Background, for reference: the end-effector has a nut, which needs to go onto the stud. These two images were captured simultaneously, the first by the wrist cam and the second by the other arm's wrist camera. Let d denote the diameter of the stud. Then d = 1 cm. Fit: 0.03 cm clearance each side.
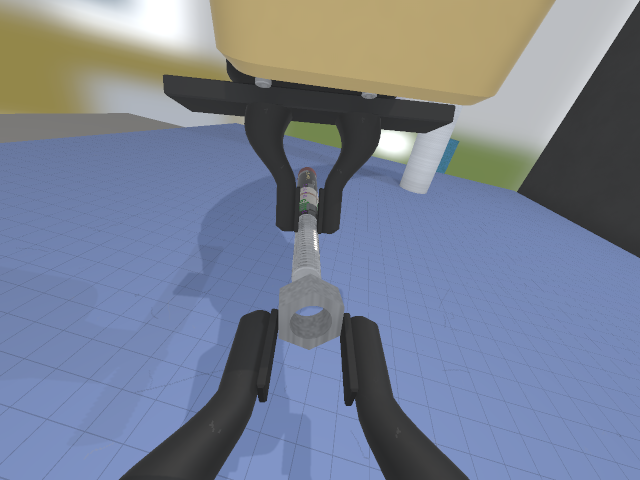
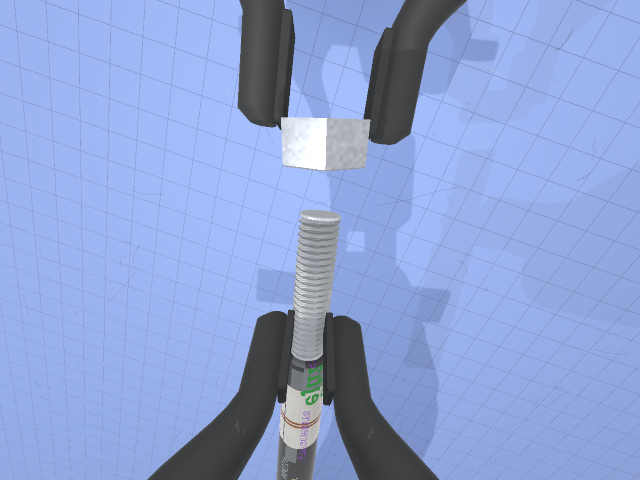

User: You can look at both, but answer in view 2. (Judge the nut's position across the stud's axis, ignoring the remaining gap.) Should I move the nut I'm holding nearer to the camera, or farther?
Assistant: I should move it farther.
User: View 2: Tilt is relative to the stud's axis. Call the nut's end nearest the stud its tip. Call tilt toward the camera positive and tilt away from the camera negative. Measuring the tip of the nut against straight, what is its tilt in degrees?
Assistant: -9°
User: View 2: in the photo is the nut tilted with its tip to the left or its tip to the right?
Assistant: right
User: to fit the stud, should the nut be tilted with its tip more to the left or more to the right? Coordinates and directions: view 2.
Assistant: left
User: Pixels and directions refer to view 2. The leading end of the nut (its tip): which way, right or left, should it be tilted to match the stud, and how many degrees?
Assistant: Left, 4°
